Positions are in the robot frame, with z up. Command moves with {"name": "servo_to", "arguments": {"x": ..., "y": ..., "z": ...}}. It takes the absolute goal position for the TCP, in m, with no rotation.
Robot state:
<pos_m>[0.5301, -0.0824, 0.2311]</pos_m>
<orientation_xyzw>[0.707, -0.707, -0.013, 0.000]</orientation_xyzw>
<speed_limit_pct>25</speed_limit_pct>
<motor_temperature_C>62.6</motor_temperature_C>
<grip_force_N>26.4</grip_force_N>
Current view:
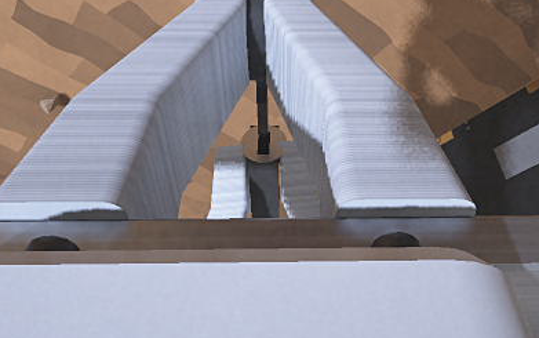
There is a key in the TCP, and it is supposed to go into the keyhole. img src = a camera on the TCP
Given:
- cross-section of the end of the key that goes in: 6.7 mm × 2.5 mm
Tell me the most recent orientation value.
[0.707, -0.707, -0.013, 0.000]
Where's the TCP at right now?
[0.5301, -0.0824, 0.2311]
